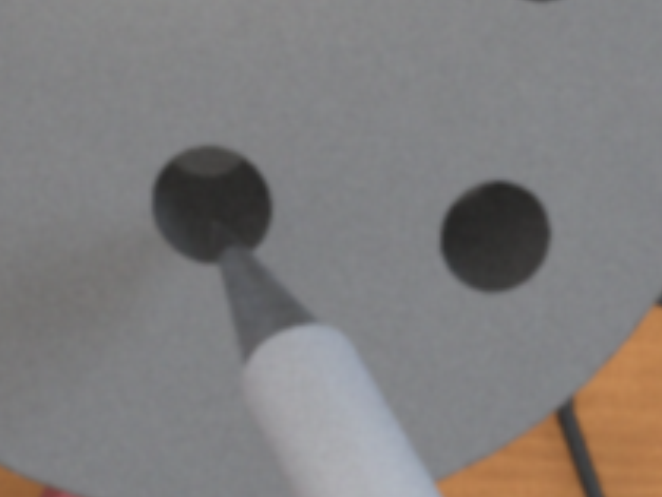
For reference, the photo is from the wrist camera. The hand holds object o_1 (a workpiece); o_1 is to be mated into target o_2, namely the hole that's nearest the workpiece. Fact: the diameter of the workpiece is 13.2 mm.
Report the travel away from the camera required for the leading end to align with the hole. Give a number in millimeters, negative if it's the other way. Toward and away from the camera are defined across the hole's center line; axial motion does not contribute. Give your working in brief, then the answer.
Leading end at (215, 224), hole at (212, 206)
Gap along the axis ≈ 1.8 mm
Pushed straight in, it lands at (215, 220)
Its miss has a component of 13.8 px farther from the camera
Scale that way ≈ 8.49 px/mm
Offset = 13.8 / 8.49 = 1.6 mm
Answer: -1.6

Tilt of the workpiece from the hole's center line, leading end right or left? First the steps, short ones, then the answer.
Leading end at (215, 224)
30 mm back along its center line: (307, 389)
If it were straight, that would be at (224, 315)
The difference has a component of 77.1 px right
At about 9.66 px/mm, that's 77.1 / 9.66 = 8.0 mm
Its rear end leans asin(8.0 / 30) = 15° that way, so its leading end points left
Answer: left

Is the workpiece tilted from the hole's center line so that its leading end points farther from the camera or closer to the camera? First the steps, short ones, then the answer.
Leading end at (215, 224)
30 mm back along its center line: (307, 389)
If it were straight, that would be at (224, 315)
The difference has a component of 88.8 px farther from the camera
At about 9.09 px/mm, that's 88.8 / 9.09 = 9.8 mm
Its rear end leans asin(9.8 / 30) = 19° that way, so its leading end points closer to the camera
Answer: closer
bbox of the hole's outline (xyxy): [151, 145, 272, 264]
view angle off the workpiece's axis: 40 degrees
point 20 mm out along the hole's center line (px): (217, 262)
